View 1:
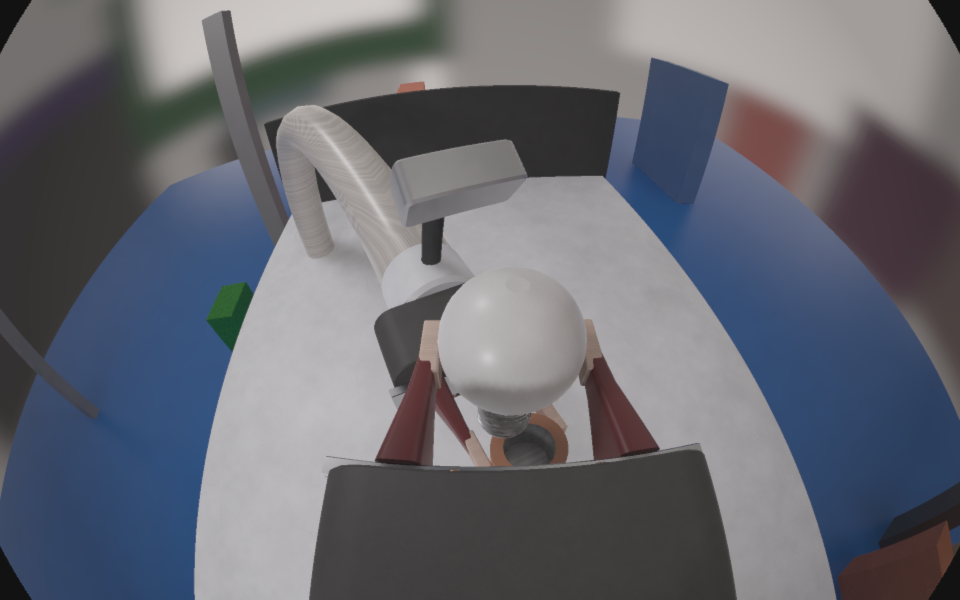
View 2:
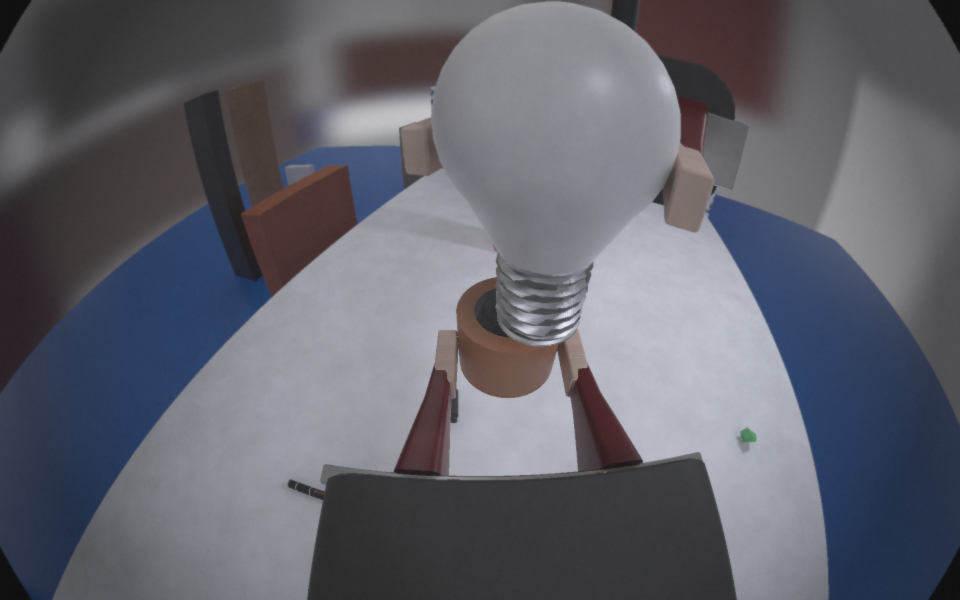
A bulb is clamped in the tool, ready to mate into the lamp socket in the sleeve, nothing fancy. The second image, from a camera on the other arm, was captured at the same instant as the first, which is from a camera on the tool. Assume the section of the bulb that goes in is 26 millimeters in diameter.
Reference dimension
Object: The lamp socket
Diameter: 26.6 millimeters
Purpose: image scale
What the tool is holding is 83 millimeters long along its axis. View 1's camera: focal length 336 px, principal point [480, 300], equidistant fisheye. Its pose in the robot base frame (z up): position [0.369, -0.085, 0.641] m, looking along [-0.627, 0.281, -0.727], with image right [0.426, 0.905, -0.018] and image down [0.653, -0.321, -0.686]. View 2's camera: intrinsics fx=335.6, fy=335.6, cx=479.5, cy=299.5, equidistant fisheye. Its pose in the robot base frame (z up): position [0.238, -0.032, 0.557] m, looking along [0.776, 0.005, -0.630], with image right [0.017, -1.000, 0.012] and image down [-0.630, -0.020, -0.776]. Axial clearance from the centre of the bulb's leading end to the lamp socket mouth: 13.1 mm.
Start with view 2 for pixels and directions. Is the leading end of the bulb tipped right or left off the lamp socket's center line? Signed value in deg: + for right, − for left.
2

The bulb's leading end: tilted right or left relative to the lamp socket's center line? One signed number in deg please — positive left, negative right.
-2

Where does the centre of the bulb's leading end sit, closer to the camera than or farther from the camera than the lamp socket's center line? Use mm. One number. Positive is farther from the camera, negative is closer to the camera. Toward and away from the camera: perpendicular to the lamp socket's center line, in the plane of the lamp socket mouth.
-15

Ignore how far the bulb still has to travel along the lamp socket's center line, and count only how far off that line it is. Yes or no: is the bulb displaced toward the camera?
Yes

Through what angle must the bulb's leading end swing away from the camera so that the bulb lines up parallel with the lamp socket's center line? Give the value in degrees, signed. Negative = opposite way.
0

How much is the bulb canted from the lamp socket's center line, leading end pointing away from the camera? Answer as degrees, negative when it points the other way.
0

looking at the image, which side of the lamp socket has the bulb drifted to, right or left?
right

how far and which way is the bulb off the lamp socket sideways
9 mm right
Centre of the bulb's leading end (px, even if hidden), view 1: [503, 415]
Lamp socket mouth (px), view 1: [529, 446]
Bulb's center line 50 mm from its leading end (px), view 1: [510, 353]
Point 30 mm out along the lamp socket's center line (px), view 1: [536, 421]
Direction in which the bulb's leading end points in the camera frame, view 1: [0.00, 0.73, 0.69]
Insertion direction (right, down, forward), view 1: [0.03, 0.73, 0.69]
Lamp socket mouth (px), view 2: [510, 310]
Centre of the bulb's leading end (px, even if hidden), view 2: [537, 316]
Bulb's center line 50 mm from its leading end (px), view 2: [554, 152]
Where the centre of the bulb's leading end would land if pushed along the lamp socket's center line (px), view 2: [533, 344]
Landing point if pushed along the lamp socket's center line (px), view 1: [503, 426]

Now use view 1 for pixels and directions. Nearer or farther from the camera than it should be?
farther

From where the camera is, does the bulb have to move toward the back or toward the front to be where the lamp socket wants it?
front
